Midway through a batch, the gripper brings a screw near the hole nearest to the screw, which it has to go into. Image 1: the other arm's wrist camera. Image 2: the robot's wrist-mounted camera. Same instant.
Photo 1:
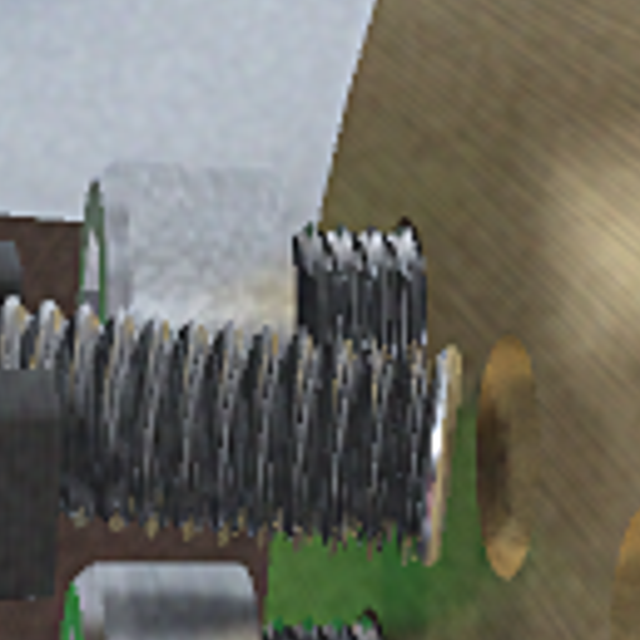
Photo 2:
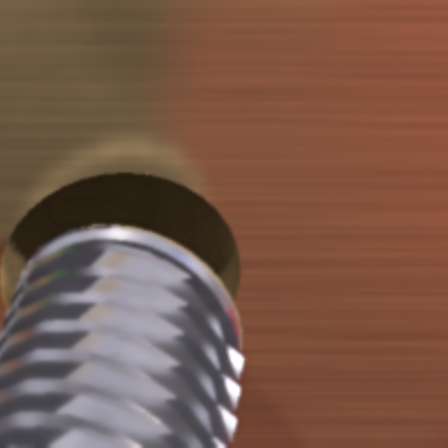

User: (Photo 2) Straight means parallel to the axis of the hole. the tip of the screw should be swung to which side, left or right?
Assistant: left
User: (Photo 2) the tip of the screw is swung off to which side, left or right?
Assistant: right
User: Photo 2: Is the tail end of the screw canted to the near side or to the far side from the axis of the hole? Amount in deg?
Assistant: Near side, 3.8°
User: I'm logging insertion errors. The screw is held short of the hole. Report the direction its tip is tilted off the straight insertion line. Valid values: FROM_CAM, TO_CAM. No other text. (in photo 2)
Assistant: FROM_CAM
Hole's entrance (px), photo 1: (506, 455)
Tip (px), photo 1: (448, 457)
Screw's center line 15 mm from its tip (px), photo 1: (164, 425)
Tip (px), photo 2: (128, 318)
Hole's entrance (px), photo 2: (119, 275)
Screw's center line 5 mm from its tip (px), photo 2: (111, 388)
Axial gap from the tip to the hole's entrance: 3.1 mm
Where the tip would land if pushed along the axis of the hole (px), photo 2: (120, 277)
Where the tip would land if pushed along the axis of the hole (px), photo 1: (506, 457)
